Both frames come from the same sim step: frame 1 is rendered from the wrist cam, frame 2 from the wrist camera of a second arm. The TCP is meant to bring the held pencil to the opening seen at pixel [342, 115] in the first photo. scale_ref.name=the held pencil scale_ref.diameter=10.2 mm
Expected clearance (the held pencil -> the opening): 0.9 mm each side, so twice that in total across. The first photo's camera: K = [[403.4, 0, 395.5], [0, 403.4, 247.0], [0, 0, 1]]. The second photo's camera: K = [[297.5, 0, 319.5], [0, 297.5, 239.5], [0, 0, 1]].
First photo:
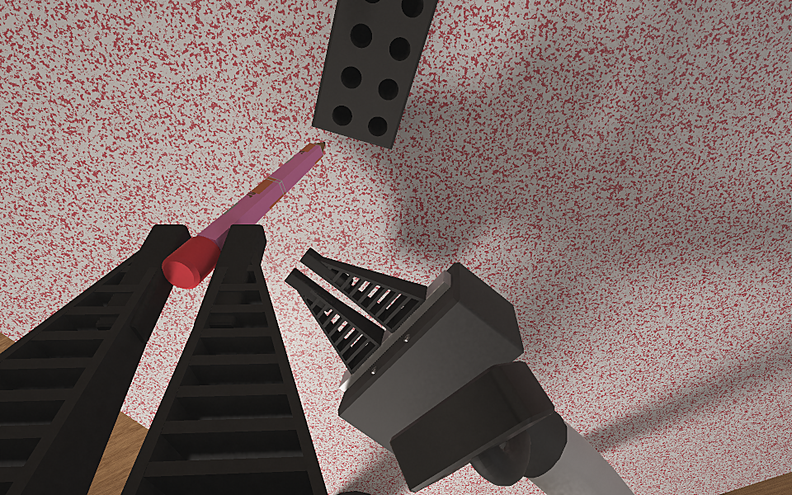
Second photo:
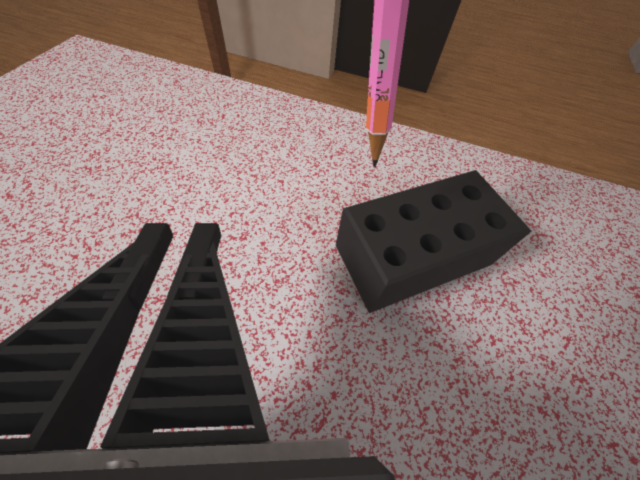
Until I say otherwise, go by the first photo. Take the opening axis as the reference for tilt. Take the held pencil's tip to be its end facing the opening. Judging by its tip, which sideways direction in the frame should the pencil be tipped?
Left
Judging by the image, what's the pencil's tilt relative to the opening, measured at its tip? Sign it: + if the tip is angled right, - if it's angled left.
11.3°
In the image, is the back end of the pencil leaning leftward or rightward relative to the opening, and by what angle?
Leftward, 11.3°
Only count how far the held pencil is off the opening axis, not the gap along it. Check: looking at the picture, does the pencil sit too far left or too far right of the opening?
Too far left
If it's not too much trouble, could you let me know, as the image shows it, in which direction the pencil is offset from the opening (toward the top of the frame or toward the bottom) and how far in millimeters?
Toward the bottom of the frame, 5.0 mm
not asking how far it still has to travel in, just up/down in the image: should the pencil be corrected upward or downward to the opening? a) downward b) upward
b
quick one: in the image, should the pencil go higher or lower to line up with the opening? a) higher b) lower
a
